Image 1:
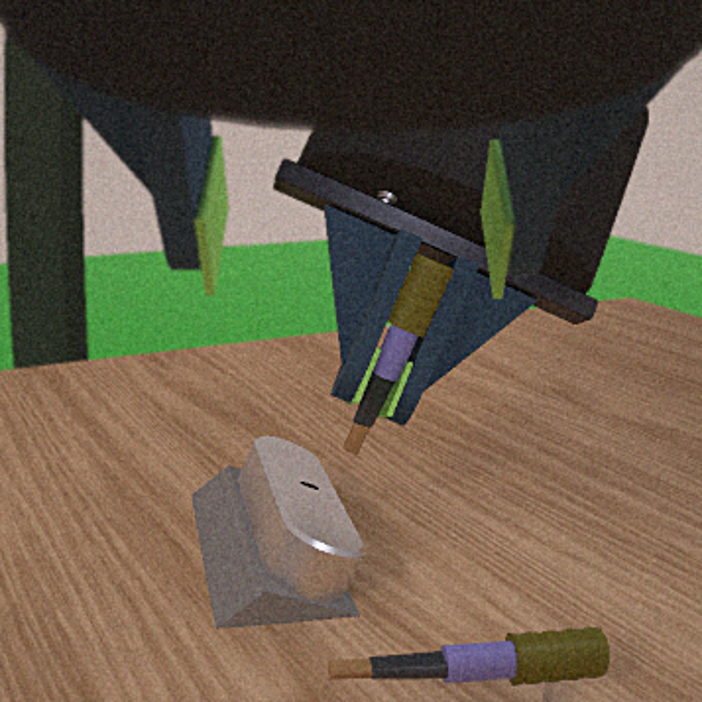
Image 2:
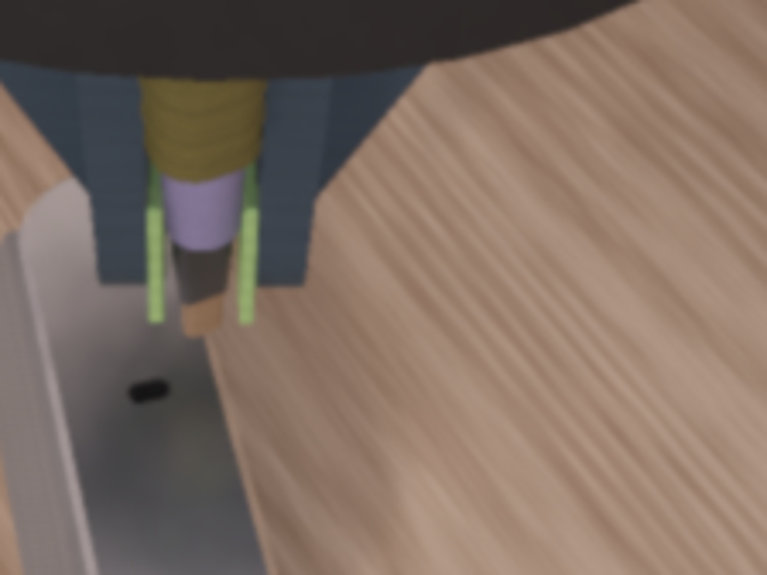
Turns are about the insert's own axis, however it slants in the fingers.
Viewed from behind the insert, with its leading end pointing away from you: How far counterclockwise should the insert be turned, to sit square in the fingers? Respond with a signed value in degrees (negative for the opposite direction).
-24.4
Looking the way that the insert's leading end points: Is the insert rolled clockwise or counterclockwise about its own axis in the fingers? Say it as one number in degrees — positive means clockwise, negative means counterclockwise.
-24.4
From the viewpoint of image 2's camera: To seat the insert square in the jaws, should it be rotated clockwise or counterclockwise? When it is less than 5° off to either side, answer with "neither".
Clockwise
